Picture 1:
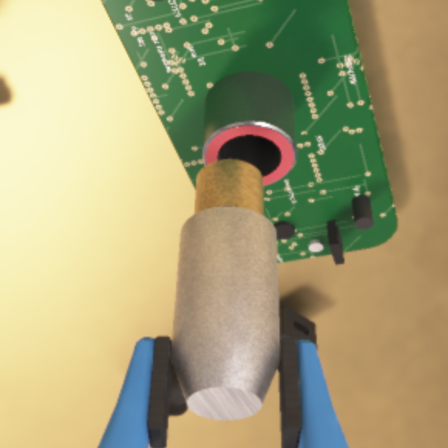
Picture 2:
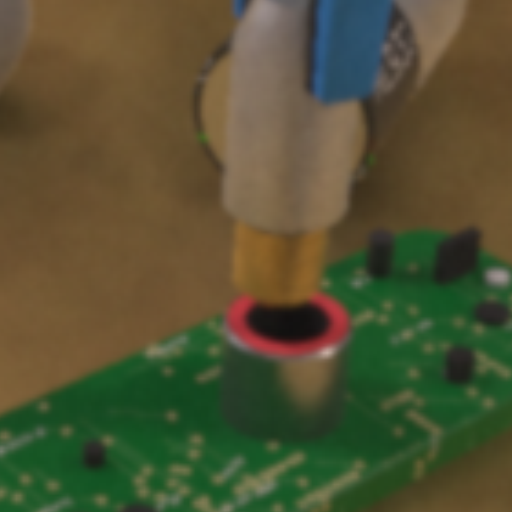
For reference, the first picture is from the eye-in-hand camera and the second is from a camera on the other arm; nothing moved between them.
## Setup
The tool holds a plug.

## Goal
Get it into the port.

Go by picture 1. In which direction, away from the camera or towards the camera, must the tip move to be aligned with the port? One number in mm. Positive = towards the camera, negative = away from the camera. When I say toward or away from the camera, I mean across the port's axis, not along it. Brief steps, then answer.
Picture 1: tip at (230, 174), port at (249, 157)
Picture 2: tip at (276, 290), port at (287, 320)
Let g be the gap along the axis, d the offset away from picture 1's camera, and s the offset to the right in picture 1
s ≈ -3.7 mm
In picture 1 it looks 3.1 mm out along the axis: 0.72 g + 0.69 d + 0.01 s = 3.1
In picture 2 it looks -1.8 mm across the axis (right is positive): 0.88 d - 0.47 s = -1.8
Solving: g = 8.2 mm, d = -4.0 mm
=> -4.0

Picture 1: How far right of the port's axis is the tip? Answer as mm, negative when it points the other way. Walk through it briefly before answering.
Tip at (230, 174), port at (249, 157)
Gap along the axis ≈ 8.1 mm
Pushed straight in, it lands at (230, 142)
Its miss has a component of 19.0 px left
Scale that way ≈ 5.21 px/mm
Offset = 19.0 / 5.21 = 3.6 mm
=> -3.6

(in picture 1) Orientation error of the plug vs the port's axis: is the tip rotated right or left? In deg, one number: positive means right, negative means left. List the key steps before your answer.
Tip at (230, 174)
30 mm back along its center line: (226, 320)
If it were straight, that would be at (227, 317)
The difference has a component of 0.9 px left
At about 6.47 px/mm, that's 0.9 / 6.47 = 0.1 mm
Its back end leans asin(0.1 / 30) = 0° that way
=> 0
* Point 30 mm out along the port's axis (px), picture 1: (250, 288)
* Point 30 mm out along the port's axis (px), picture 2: (300, 130)
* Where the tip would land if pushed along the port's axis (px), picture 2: (273, 339)

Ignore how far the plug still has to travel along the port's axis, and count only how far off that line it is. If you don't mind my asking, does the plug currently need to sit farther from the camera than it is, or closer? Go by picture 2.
farther

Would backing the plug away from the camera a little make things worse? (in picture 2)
No
